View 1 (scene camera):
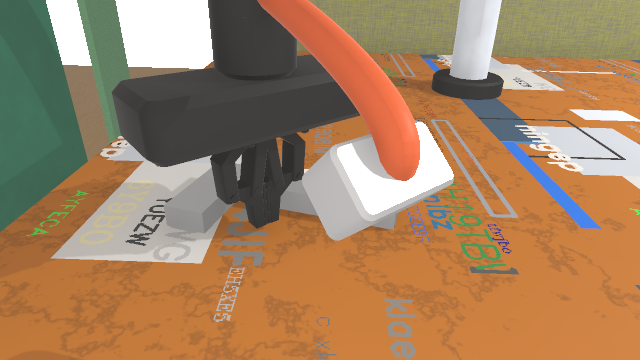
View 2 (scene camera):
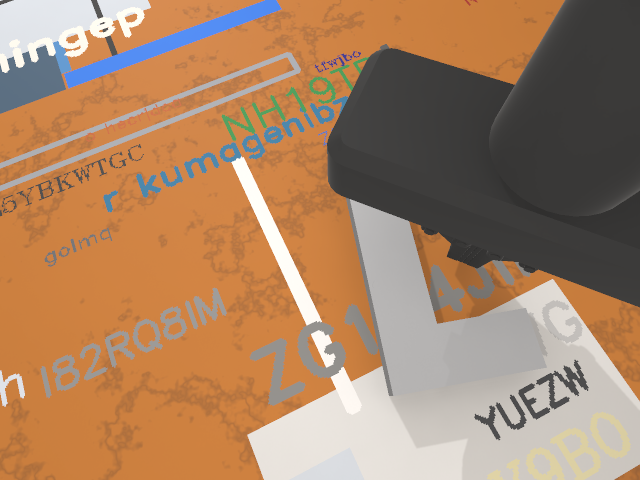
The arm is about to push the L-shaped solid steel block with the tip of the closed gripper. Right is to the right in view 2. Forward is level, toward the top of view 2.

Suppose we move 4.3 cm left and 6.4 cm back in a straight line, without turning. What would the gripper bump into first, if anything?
The L-shaped solid steel block
